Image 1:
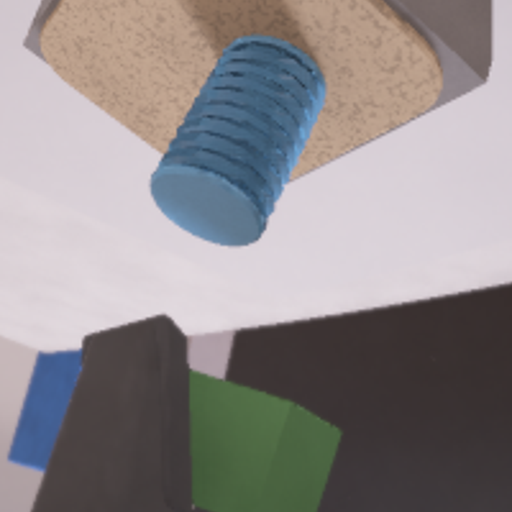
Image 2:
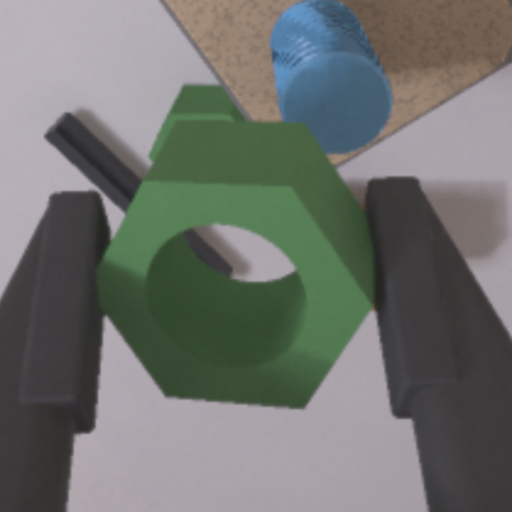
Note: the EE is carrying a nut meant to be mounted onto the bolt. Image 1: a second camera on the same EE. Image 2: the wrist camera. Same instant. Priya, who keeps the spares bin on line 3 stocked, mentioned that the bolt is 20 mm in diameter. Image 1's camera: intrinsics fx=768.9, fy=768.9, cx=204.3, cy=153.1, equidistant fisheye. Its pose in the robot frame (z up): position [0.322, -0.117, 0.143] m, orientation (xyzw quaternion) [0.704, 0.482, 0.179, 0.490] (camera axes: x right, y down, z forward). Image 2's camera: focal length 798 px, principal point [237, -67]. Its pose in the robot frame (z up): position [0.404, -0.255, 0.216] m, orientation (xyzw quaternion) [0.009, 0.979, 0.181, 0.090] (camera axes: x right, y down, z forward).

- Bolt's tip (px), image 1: [203, 211]
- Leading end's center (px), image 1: [225, 394]
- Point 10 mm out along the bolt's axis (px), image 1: [175, 265]
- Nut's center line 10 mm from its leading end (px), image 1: [204, 456]
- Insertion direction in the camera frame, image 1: [0.41, -0.75, 0.52]
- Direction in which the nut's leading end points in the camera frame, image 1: [0.33, -0.86, 0.39]
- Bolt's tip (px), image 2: [336, 105]
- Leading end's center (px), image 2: [247, 220]
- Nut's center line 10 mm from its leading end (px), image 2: [234, 262]
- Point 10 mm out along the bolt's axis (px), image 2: [345, 133]
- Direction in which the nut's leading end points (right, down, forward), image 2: [0.18, -0.24, 0.96]
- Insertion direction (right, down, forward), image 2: [-0.02, -0.24, 0.97]
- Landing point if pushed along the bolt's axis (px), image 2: [243, 146]
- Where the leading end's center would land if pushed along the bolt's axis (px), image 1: [279, 276]
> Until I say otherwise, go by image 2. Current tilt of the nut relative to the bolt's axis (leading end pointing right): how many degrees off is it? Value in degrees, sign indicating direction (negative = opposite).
11.1
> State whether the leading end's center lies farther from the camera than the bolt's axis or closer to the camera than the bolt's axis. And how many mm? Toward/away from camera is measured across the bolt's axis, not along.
5 mm farther
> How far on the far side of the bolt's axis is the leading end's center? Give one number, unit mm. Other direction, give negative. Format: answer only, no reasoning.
5
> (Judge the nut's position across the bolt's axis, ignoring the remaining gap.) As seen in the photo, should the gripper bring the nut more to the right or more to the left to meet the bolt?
It should bring it more to the right.
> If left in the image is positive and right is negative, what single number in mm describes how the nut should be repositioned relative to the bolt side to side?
-17 mm
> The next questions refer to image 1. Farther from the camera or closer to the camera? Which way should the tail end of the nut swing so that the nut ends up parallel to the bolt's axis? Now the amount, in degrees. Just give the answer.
9.3° closer
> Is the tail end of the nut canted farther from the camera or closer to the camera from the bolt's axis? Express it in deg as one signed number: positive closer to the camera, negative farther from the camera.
-9.3
